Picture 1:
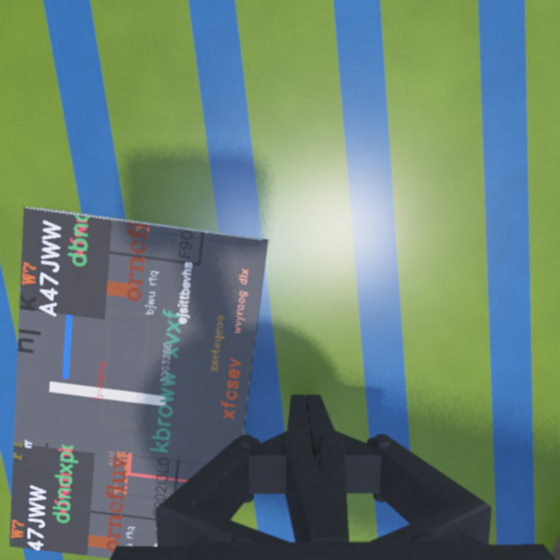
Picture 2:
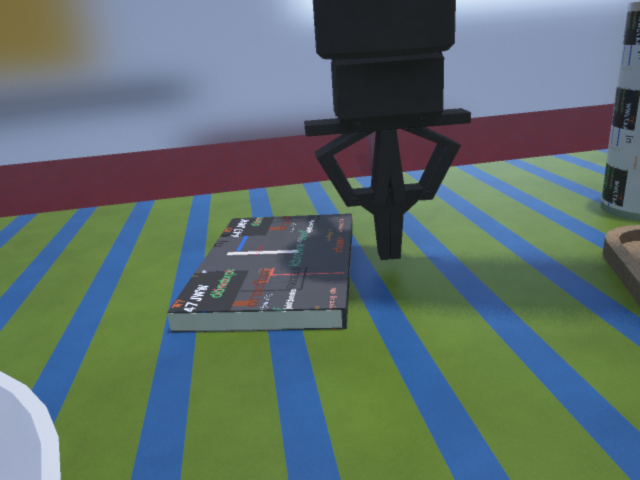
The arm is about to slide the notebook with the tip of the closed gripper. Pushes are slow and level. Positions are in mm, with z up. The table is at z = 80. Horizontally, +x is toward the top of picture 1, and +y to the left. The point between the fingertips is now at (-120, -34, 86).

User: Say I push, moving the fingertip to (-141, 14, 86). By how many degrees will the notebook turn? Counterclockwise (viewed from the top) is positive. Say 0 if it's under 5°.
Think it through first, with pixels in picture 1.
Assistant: The push goes from (305, 409) to (183, 458).
In picture 1, it goes mostly left.
The center of mass is at (136, 396).
The push's line passes below the center of mass.
Pushing left, below the center of mass, turns it clockwise.
Answer: -19
